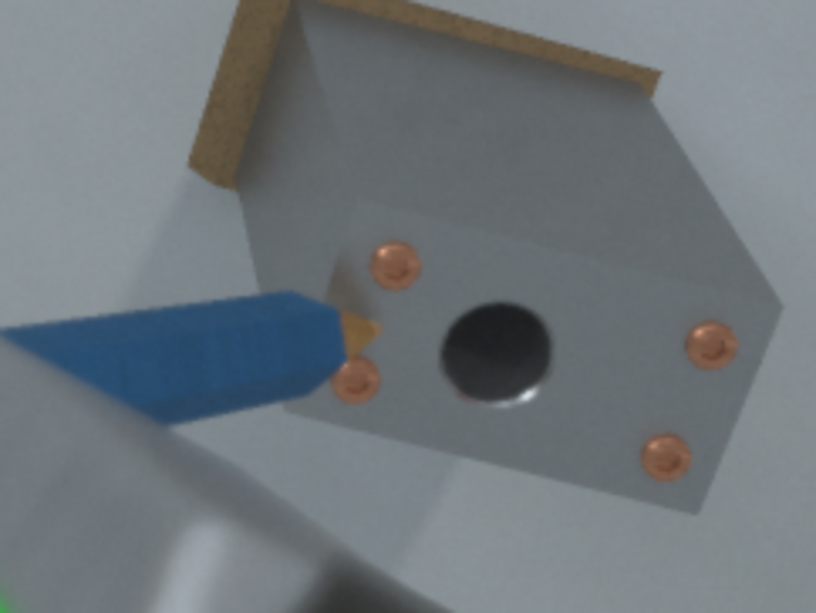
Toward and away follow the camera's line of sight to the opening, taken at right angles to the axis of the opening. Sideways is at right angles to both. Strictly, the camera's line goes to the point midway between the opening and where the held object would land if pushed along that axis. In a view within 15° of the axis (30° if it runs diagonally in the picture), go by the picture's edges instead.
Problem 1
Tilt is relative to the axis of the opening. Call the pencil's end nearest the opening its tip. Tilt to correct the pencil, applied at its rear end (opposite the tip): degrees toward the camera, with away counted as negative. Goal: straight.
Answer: -27°
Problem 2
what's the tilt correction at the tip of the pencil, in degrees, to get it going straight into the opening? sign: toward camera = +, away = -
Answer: +27°
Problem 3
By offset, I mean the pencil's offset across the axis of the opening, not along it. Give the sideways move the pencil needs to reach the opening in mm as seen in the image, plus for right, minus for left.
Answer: +10.1 mm
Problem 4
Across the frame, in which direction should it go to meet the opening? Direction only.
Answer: right
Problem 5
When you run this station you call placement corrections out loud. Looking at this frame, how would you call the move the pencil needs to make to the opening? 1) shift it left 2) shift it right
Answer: 2
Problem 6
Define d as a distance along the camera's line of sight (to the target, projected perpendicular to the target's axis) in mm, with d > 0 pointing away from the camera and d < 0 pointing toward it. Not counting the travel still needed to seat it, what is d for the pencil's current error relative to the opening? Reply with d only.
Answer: -6.9
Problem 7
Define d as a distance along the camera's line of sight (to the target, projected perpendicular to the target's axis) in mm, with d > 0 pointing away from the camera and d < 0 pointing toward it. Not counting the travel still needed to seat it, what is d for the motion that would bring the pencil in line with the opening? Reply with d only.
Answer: 6.9
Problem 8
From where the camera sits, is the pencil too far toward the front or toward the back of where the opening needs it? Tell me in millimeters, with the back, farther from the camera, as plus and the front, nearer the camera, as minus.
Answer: -6.9 mm
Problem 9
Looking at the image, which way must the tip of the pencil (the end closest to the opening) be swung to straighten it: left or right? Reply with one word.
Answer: left
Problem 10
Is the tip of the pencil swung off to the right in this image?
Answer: Yes.
